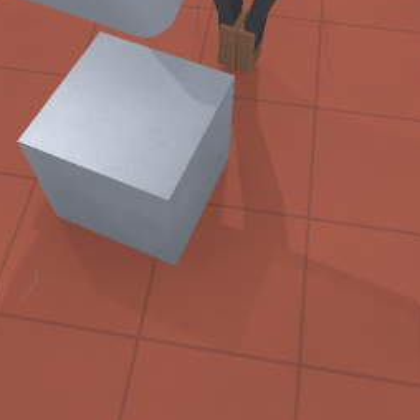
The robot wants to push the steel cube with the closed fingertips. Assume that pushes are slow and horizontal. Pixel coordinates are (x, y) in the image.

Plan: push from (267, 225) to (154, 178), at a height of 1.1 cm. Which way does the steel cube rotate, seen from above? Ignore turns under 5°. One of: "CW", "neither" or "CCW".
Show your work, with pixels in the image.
In the image, it goes mostly left.
The center of mass is at (138, 151). Projected to the push's height, it's at (142, 171).
The push's line passes through the center of mass.
Pushing left, through the center of mass, slides it with almost no turn.
Answer: neither
